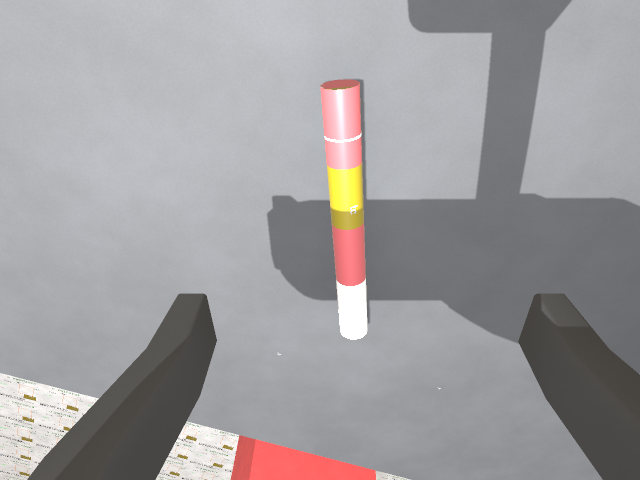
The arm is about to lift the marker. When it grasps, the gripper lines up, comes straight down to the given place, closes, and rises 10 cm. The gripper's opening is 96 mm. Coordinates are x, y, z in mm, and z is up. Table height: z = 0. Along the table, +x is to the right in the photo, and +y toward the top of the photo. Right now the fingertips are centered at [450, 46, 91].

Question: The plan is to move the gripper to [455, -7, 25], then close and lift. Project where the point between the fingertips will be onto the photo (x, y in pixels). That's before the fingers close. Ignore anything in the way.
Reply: [362, 301]

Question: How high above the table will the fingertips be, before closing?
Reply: 25 mm

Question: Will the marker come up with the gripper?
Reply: No.

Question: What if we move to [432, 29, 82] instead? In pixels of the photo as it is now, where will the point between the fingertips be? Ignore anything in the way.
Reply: [312, 335]

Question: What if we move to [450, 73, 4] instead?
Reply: [357, 133]
